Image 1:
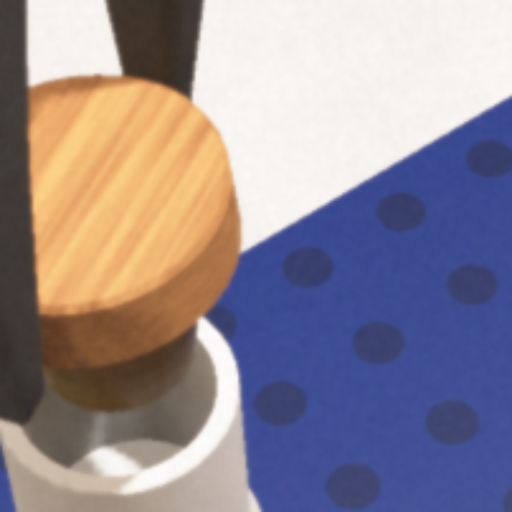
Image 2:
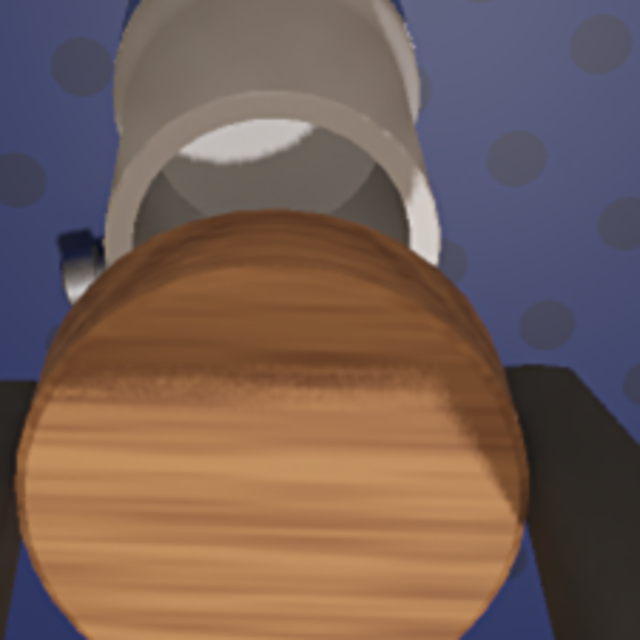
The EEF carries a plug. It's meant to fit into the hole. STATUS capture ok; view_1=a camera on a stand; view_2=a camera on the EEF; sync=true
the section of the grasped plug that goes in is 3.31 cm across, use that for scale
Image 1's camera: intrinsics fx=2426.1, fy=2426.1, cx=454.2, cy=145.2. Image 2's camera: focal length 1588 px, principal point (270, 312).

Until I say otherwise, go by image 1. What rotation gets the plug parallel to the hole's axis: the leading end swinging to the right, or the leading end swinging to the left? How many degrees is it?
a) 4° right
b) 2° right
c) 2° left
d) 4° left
d
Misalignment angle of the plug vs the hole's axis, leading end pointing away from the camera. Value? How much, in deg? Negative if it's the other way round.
-1
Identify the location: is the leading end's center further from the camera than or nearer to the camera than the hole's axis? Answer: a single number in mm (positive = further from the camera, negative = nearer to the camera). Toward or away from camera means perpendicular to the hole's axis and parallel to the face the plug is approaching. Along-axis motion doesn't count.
-1.0
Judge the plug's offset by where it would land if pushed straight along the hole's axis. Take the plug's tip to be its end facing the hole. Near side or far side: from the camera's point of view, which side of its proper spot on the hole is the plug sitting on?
Near side
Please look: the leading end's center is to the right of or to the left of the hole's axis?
right
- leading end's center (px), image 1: (119, 348)
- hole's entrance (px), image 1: (116, 389)
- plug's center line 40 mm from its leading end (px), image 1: (77, 190)
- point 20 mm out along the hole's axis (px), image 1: (105, 318)
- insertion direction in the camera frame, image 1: [-0.02, 0.65, 0.76]
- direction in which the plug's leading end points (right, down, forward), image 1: [0.05, 0.65, 0.76]
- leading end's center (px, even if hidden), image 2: (273, 313)
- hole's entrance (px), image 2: (272, 250)
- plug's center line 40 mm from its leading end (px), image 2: (272, 499)
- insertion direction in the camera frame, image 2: [-0.02, -0.48, 0.88]
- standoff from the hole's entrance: 12.6 mm
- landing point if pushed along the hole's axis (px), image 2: (272, 263)
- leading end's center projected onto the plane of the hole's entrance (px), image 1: (126, 393)
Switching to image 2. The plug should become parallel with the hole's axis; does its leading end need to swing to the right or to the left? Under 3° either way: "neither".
neither
